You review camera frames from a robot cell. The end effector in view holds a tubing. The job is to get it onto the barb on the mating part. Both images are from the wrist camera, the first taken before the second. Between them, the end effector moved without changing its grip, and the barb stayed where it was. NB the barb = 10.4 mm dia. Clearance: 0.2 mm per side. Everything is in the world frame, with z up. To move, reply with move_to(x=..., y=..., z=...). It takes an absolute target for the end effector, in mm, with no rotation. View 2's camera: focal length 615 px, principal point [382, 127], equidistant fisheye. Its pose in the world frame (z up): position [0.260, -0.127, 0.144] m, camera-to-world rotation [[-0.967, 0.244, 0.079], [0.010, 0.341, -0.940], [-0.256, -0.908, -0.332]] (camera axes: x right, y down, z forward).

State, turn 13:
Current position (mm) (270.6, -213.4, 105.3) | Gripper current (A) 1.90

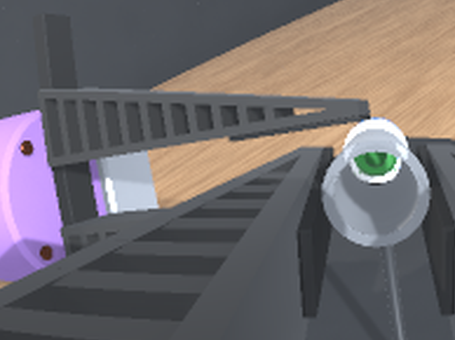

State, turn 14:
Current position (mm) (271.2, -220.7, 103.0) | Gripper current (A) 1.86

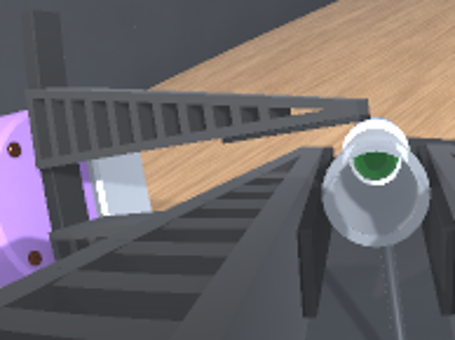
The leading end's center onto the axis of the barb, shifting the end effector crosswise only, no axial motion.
move_to(x=271.2, y=-220.7, z=103.0)
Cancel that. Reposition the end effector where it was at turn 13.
move_to(x=270.6, y=-213.4, z=105.3)
